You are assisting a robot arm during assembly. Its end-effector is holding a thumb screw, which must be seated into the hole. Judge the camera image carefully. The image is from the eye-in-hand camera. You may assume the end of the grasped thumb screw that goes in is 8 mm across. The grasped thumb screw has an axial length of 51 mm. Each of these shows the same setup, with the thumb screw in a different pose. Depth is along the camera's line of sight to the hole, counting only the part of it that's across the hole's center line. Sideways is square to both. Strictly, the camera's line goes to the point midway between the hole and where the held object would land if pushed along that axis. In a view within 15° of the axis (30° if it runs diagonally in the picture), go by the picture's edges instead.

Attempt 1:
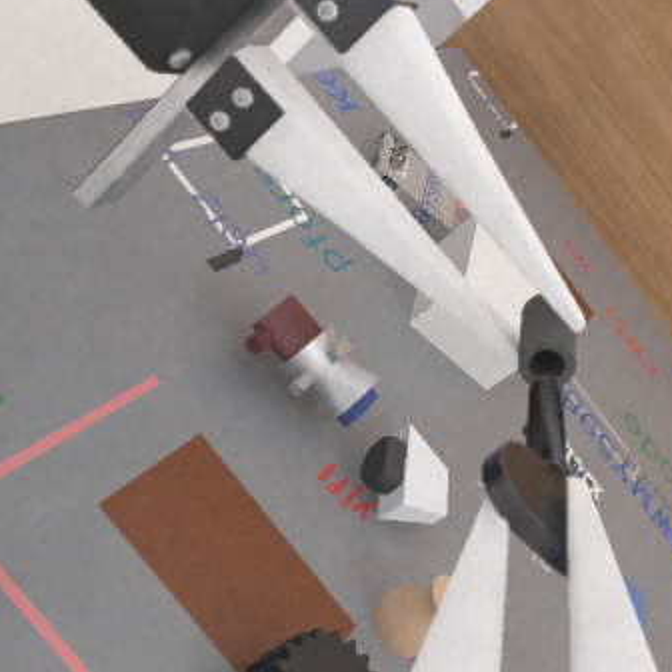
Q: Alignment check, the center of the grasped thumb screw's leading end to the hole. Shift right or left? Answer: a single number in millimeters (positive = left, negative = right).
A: 0.0
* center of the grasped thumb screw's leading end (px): (546,390)
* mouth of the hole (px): (547,365)
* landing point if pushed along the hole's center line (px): (547,365)

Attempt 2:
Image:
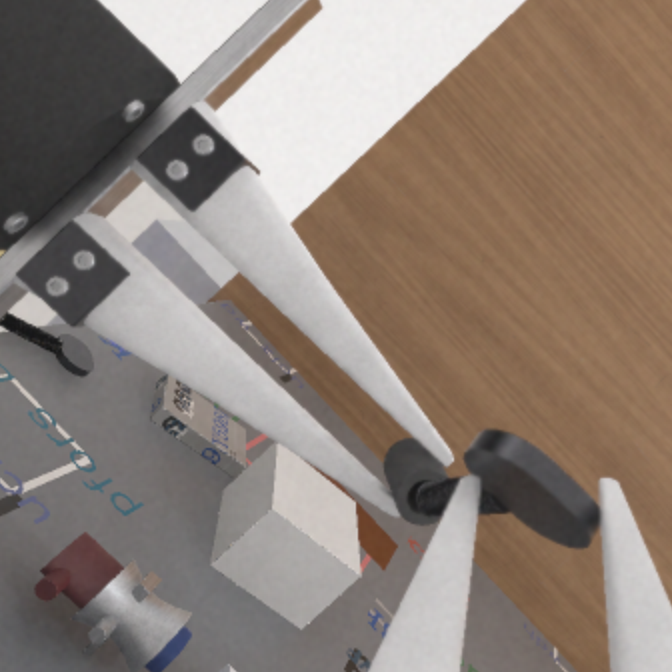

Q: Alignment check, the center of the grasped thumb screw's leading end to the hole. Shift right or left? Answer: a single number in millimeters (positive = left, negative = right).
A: 1.3
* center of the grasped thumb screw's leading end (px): (432,498)
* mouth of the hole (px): (425,497)
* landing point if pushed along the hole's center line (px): (425,483)

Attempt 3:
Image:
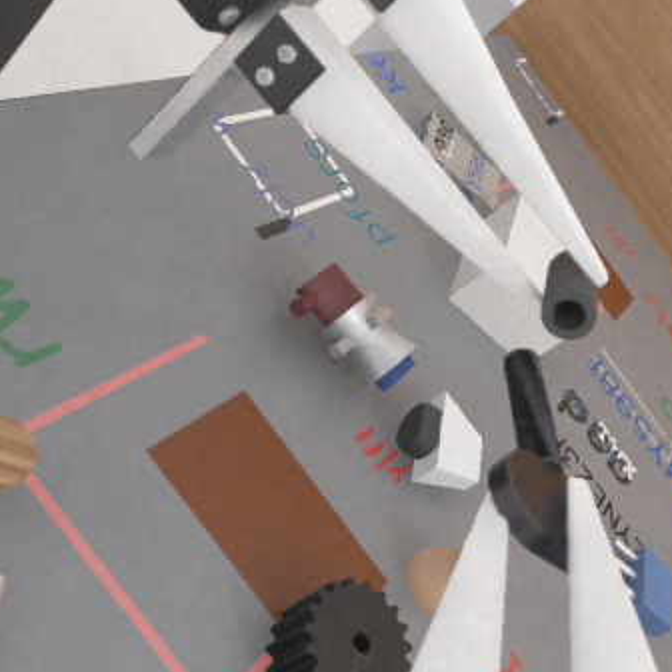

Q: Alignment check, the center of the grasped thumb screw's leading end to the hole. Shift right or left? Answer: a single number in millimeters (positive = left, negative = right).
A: -9.1
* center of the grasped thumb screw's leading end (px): (521,360)
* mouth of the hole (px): (568,315)
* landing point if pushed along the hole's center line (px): (530,310)

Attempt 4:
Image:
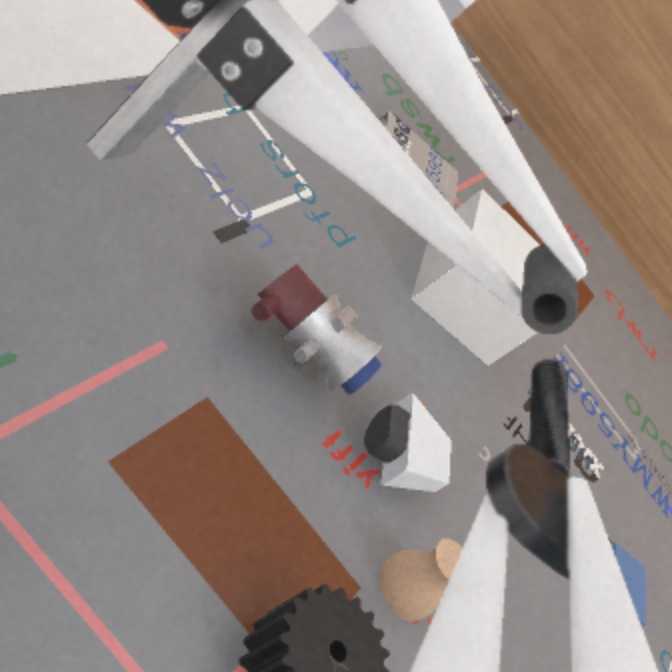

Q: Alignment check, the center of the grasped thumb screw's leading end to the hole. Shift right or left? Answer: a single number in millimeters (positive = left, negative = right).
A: 0.1
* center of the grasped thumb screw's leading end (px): (549,372)
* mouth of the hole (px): (549,309)
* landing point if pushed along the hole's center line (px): (549,327)

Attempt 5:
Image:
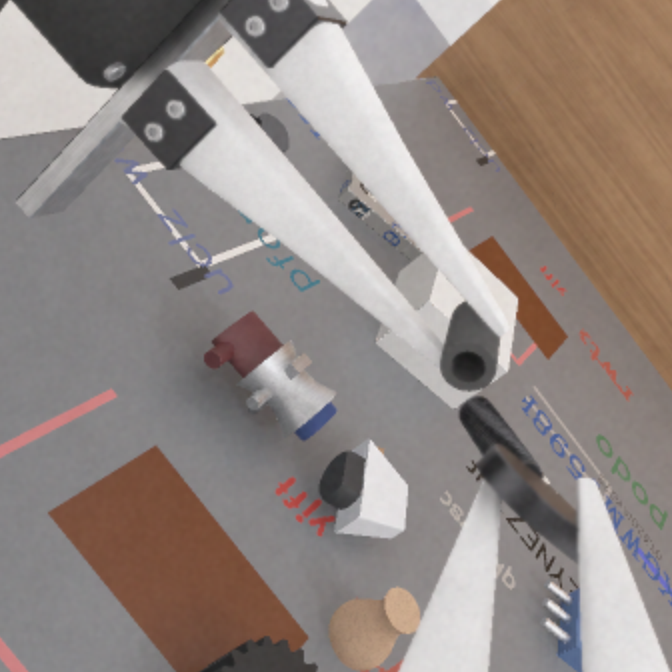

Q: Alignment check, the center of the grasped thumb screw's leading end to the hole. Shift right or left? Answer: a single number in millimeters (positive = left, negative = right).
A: 3.4
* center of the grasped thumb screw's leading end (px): (475,411)
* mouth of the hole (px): (468,367)
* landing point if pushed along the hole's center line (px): (482,370)

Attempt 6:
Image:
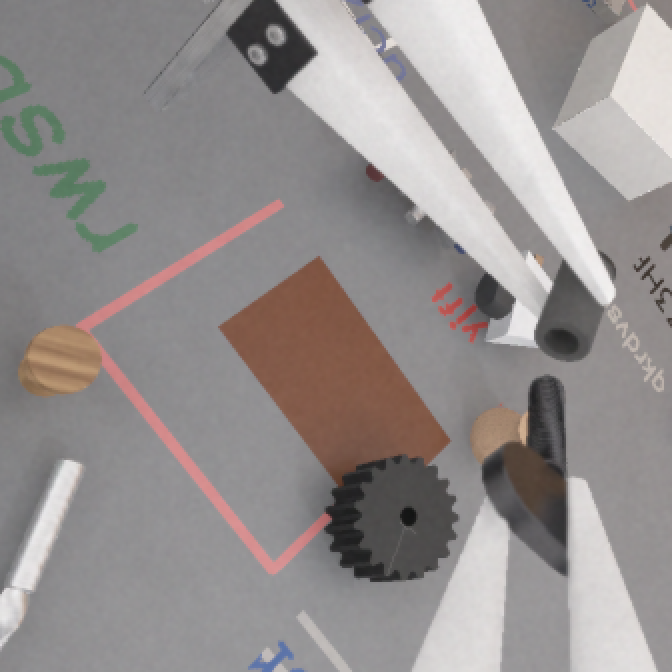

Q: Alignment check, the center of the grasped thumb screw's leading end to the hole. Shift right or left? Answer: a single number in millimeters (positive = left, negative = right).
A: 0.6
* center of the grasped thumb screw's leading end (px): (546,390)
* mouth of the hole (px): (561,341)
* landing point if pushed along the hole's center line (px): (562,348)

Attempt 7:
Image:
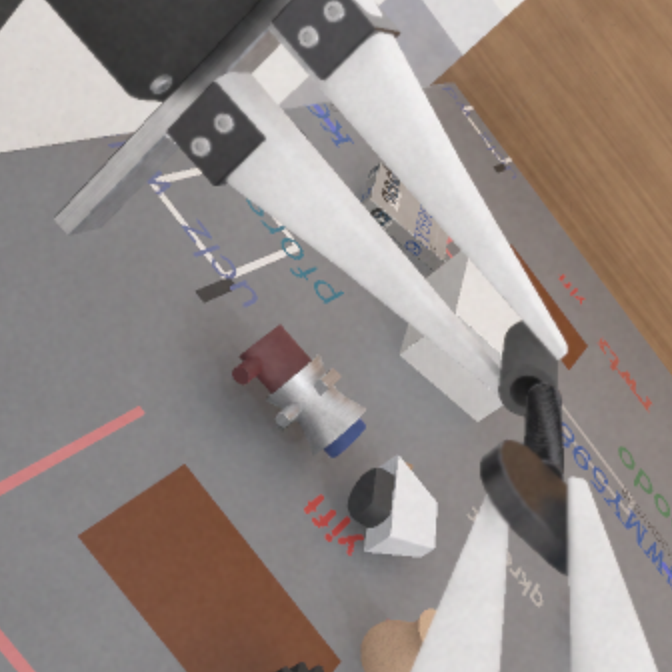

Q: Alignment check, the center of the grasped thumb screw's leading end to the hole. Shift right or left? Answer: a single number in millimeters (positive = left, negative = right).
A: 3.6
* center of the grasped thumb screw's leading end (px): (543,398)
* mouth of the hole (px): (527,391)
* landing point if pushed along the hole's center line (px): (544,383)

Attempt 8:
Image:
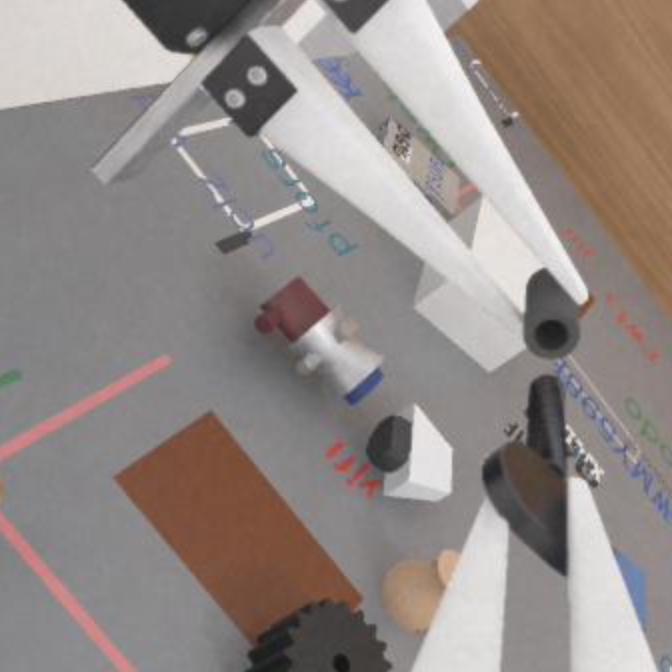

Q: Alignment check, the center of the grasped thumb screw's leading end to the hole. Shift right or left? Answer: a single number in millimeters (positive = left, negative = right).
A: -0.9
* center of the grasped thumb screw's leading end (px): (546,389)
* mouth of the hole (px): (551,335)
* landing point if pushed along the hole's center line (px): (547,344)
